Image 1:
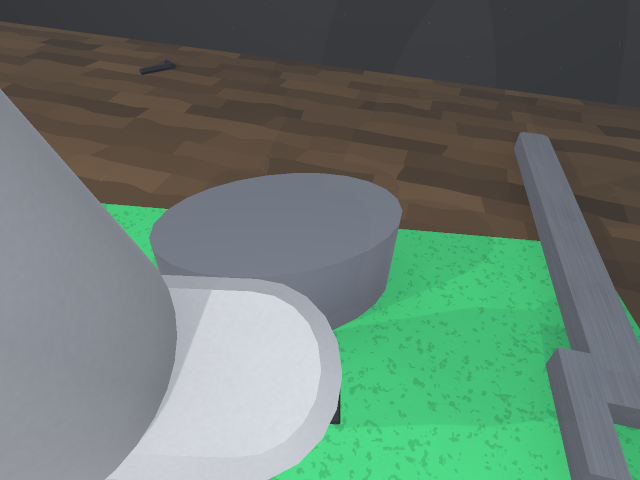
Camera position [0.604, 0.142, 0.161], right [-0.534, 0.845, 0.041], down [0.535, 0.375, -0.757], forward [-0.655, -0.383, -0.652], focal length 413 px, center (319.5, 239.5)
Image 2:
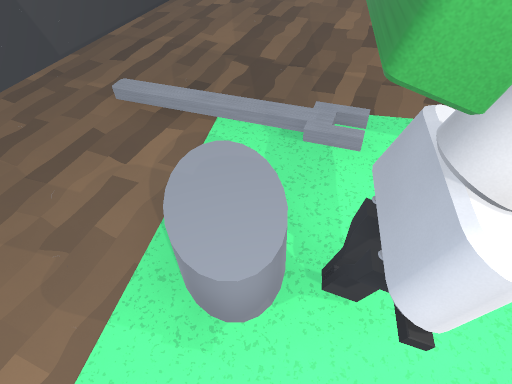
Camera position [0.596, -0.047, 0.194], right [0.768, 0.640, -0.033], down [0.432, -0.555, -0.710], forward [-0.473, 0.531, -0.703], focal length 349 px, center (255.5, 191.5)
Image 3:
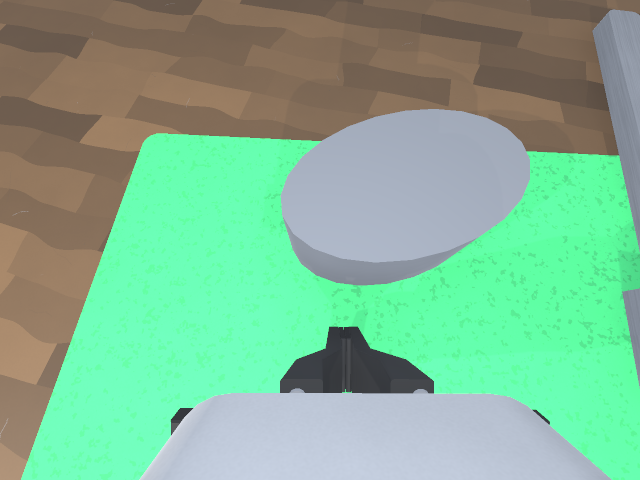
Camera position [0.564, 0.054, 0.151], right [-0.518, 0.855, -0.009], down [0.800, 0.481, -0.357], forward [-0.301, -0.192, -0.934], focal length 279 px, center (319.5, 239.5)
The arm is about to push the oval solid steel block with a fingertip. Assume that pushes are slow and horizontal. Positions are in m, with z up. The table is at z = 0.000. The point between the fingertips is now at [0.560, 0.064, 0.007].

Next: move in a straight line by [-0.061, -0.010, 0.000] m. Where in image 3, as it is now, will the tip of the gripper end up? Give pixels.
[381, 239]

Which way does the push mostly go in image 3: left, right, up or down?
up

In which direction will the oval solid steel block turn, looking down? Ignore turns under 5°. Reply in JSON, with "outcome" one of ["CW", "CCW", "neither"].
{"outcome": "neither"}

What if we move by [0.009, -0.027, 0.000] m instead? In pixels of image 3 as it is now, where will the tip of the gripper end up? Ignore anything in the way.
[286, 336]

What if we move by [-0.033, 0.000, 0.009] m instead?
[378, 288]

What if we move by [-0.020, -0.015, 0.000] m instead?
[337, 298]

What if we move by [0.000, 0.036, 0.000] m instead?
[413, 395]
